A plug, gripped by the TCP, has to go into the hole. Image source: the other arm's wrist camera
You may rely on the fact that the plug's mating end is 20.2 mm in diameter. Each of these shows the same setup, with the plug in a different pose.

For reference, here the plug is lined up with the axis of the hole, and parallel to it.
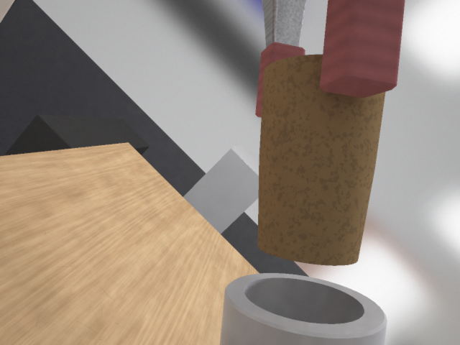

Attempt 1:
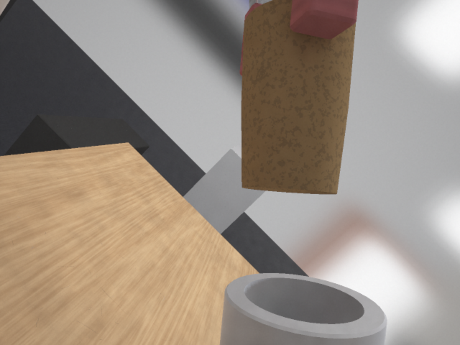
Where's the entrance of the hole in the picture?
(302, 297)
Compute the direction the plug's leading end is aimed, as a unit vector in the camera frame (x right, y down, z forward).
[-0.08, 0.99, -0.08]

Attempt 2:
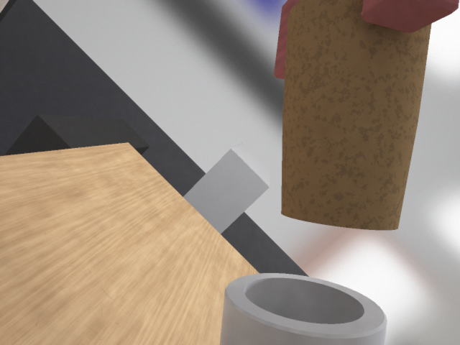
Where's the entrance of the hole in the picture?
(302, 297)
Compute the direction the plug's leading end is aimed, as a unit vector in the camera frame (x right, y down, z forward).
[-0.09, 1.00, 0.00]

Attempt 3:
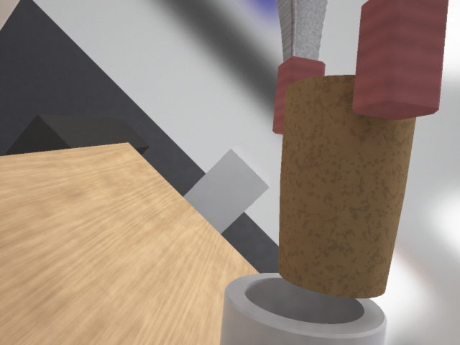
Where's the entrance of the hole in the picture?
(302, 297)
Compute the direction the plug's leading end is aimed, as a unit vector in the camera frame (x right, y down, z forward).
[-0.10, 1.00, 0.02]

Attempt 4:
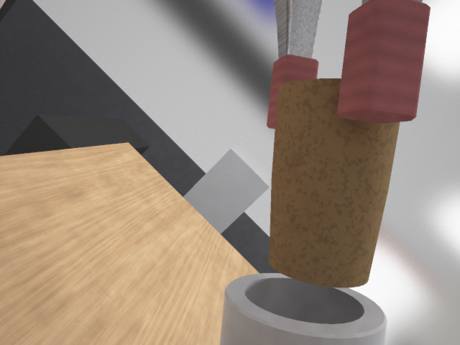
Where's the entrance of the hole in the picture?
(302, 297)
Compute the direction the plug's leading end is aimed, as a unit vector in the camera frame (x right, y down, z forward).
[-0.10, 0.99, 0.05]
